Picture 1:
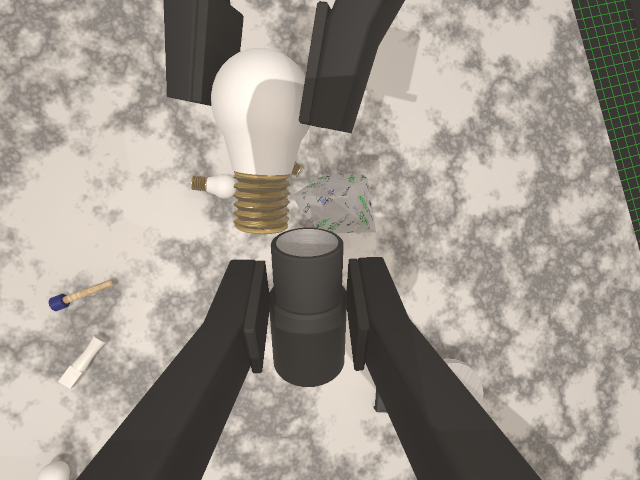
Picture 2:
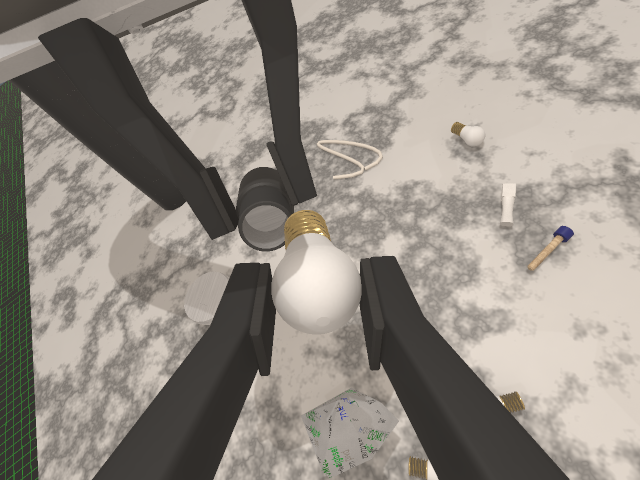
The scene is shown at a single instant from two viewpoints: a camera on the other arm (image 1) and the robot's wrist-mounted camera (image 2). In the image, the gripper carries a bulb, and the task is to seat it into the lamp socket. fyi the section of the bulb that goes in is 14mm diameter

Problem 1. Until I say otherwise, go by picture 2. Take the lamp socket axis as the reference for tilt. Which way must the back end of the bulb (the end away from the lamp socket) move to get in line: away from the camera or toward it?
Toward it

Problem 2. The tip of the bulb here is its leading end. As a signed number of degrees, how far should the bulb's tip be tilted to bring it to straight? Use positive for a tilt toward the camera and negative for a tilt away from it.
-8.5°

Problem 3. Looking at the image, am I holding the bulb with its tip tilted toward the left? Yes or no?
No

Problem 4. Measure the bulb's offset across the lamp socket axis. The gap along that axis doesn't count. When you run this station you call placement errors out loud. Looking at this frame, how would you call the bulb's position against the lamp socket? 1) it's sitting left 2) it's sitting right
2

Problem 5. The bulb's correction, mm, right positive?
-12 mm

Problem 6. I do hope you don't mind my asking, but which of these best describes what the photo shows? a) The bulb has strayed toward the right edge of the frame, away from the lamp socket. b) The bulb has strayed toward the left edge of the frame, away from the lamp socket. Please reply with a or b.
a
